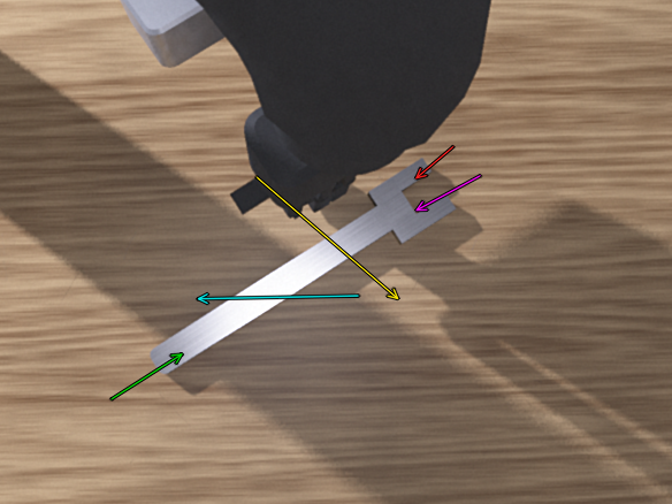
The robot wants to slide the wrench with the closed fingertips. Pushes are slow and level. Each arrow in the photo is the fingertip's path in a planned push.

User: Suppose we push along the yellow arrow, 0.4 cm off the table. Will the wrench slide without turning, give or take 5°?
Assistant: No
